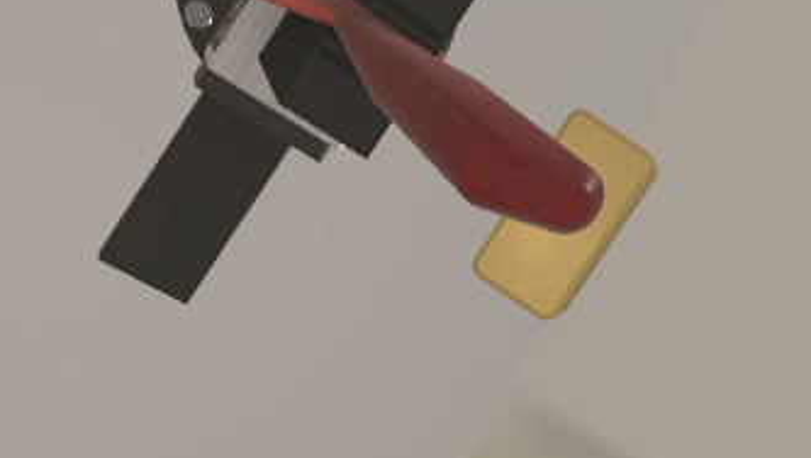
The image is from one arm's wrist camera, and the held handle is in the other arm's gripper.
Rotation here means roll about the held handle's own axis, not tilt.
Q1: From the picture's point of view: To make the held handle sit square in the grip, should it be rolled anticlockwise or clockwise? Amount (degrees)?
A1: Clockwise, 13°
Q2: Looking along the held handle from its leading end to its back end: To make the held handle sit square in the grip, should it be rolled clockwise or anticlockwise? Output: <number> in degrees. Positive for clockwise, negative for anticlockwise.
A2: 13
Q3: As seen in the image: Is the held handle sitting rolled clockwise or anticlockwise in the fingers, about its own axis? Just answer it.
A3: Anticlockwise
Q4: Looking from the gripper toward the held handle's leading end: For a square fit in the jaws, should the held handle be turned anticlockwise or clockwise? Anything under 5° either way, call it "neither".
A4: Anticlockwise
